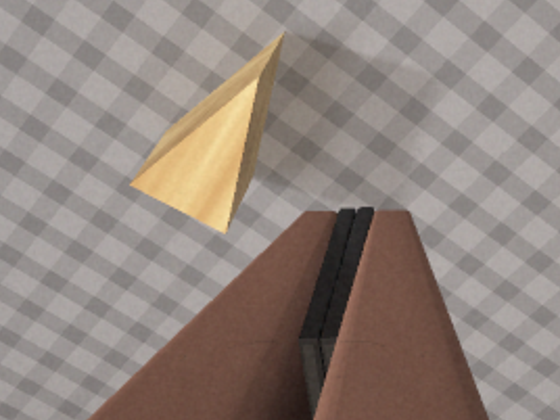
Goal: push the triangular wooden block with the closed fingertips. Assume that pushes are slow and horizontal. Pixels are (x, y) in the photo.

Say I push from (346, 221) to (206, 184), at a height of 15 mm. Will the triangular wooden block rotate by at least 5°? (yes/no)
yes
